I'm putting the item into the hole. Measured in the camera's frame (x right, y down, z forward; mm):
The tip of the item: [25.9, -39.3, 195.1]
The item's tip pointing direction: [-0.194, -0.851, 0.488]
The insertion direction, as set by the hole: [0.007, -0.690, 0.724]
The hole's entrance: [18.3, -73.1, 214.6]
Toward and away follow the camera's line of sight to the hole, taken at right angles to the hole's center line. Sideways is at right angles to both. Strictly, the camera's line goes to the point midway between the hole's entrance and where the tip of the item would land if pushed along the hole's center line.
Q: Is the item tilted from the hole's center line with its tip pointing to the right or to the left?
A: Left

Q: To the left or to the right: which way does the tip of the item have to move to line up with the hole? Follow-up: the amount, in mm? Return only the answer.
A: Left, 5.5 mm

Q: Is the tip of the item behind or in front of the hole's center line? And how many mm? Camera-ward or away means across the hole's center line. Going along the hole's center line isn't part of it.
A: Behind, 12.4 mm

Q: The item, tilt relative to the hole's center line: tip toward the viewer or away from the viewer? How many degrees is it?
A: Toward, 18°
